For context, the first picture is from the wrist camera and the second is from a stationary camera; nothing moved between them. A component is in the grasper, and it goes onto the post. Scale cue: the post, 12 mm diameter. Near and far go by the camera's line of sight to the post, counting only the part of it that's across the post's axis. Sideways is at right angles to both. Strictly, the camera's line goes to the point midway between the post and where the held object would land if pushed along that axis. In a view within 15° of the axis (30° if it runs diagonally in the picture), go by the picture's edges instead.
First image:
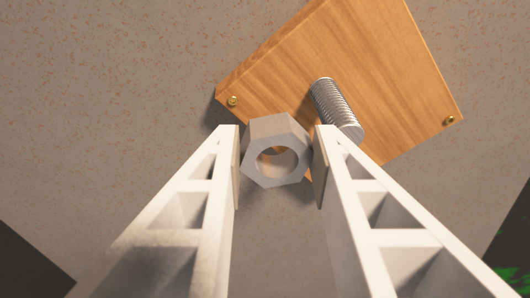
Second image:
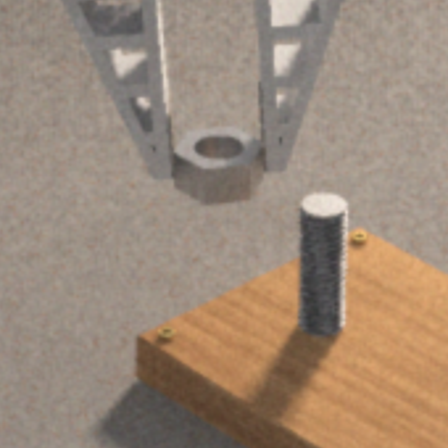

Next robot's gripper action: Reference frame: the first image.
Shift the component 22 mm right and 12 mm away from the camera. Then slide it straight on.
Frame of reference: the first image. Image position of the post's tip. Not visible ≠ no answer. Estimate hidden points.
[347, 138]
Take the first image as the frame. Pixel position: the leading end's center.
[273, 140]
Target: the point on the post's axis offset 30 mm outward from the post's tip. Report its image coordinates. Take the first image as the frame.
[383, 210]
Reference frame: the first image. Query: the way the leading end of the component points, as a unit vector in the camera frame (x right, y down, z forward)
[-0.07, -0.63, 0.78]
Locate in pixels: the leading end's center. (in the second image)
[219, 184]
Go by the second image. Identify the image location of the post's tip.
[323, 204]
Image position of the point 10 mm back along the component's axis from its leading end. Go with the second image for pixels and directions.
[219, 148]
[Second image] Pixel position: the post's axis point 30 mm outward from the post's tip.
[326, 95]
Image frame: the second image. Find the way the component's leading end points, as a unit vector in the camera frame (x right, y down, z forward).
[-0.04, 0.87, 0.48]
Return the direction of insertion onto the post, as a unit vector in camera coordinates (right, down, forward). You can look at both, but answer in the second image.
[-0.04, 0.87, 0.48]
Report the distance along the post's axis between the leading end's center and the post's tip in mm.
4 mm
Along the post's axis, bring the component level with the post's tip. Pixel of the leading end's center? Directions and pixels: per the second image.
[219, 197]
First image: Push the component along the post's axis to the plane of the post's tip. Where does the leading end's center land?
[272, 133]
